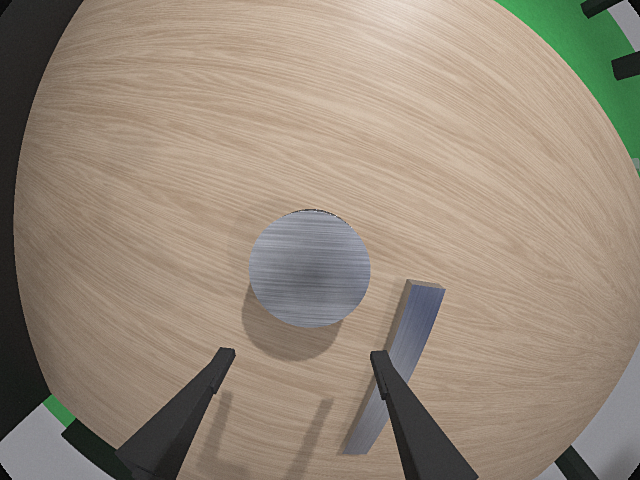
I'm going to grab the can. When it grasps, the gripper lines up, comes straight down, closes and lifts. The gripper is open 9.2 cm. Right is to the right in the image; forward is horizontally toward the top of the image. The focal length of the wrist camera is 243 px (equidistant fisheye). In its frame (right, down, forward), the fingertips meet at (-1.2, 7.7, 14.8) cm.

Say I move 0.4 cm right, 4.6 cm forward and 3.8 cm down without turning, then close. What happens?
It's held firmly, and lifts cleanly.

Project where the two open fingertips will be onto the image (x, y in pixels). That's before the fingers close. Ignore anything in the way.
(248, 273) and (370, 273)

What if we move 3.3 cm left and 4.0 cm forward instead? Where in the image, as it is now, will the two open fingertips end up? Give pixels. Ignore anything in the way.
(184, 297) and (321, 303)
